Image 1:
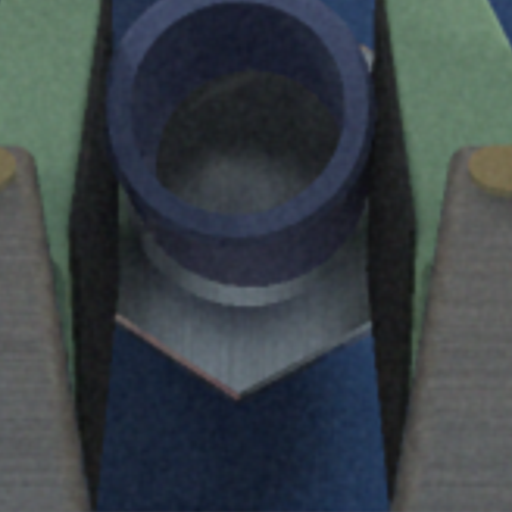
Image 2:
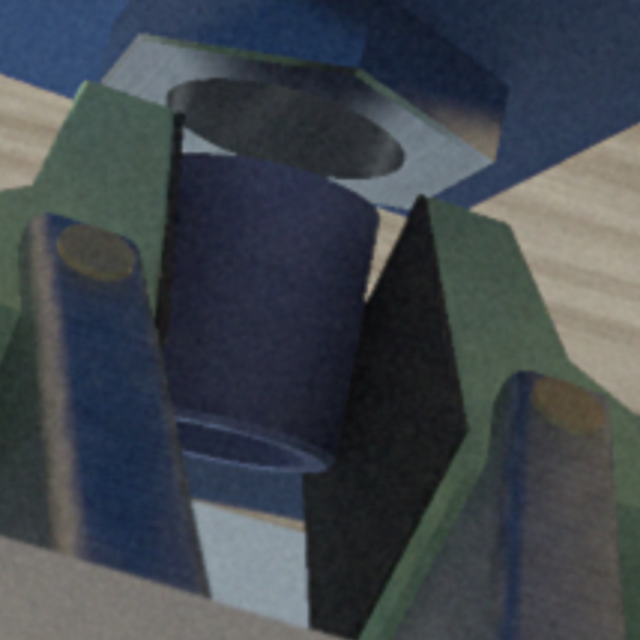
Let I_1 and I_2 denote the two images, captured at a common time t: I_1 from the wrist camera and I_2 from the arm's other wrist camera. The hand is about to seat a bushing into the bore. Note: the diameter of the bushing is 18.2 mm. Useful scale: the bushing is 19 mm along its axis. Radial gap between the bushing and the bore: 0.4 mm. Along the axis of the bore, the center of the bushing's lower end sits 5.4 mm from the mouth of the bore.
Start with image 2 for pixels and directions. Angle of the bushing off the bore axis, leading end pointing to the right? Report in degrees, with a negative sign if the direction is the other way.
-3
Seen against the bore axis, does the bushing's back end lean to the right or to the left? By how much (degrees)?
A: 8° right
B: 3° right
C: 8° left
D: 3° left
B
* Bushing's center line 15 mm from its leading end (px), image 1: (240, 118)
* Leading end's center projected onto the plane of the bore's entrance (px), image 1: (250, 177)
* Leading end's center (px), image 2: (262, 196)
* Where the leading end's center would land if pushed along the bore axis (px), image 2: (280, 130)
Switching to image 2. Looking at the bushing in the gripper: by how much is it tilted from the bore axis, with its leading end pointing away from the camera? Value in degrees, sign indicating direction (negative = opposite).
-1
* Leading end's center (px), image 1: (250, 163)
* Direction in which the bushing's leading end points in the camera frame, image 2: [0.21, -0.90, 0.38]
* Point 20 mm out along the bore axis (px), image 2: (216, 384)
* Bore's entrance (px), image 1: (246, 180)
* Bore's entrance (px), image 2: (284, 131)
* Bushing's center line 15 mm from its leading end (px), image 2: (220, 391)
